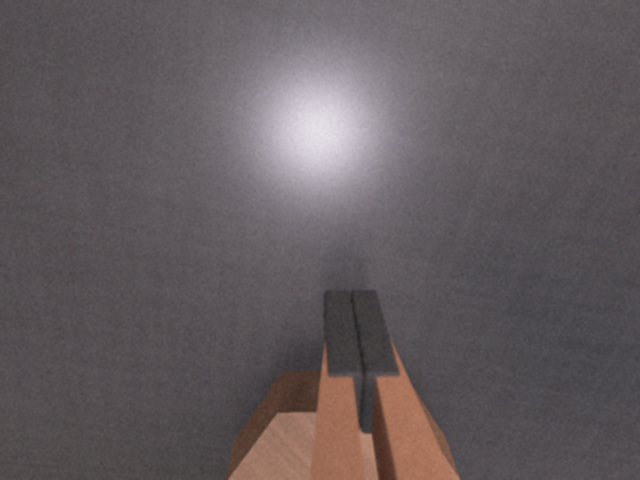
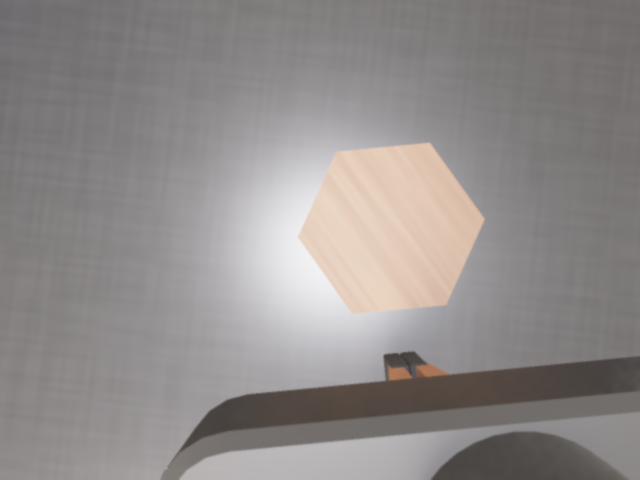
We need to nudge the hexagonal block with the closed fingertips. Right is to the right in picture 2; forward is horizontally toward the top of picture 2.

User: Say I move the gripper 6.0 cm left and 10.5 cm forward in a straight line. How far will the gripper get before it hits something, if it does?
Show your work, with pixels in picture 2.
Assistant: Path of the gripper's tip: (401, 372) to (276, 154)
Height above the table: 0.8 cm to 0.8 cm
After 2.4 cm, a finger hits the hexagonal block at (379, 310).
Answer: About 2.4 cm
